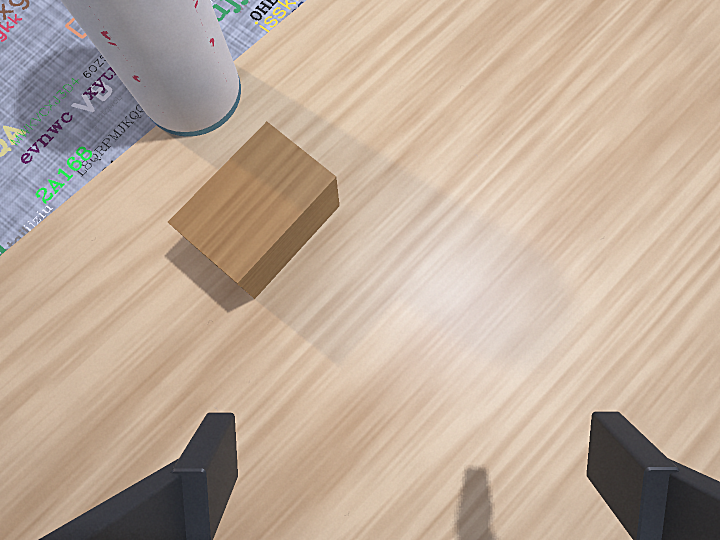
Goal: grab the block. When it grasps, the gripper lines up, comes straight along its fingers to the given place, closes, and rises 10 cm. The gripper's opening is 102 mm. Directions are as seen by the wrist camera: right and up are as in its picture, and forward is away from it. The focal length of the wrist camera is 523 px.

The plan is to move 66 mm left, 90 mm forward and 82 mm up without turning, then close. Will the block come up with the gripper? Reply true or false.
true

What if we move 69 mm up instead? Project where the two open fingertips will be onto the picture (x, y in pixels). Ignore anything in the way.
(236, 207) and (588, 206)

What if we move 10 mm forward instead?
(244, 434) and (574, 433)
